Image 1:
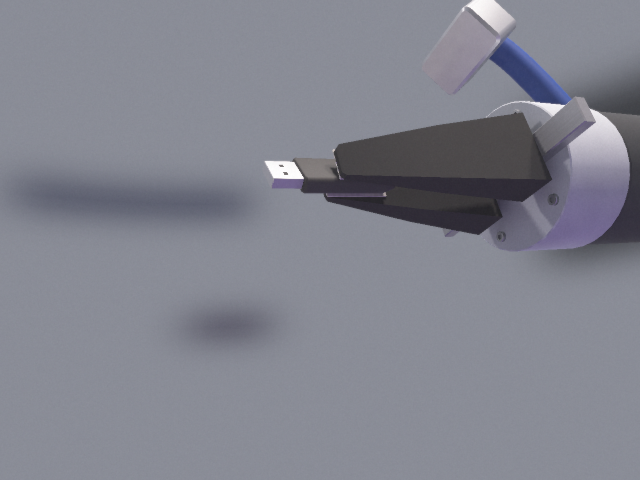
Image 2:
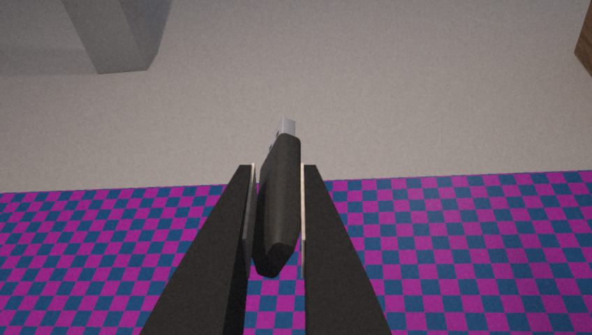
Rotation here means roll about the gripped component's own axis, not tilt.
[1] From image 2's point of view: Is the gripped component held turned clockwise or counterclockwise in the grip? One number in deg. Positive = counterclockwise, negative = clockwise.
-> -25.2
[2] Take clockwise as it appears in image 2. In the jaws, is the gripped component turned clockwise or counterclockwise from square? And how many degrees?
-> 25.2 deg clockwise
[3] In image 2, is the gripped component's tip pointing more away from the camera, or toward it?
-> away
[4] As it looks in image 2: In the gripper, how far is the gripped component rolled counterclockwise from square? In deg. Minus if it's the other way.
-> -25.2
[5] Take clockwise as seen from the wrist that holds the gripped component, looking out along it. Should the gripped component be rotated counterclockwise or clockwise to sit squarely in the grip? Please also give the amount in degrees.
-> 25.2 deg counterclockwise
